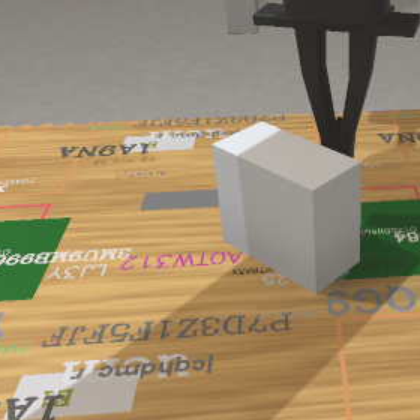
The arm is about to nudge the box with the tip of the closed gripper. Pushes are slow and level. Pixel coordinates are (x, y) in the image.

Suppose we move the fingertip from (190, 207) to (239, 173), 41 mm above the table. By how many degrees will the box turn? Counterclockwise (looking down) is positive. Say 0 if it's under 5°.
-29
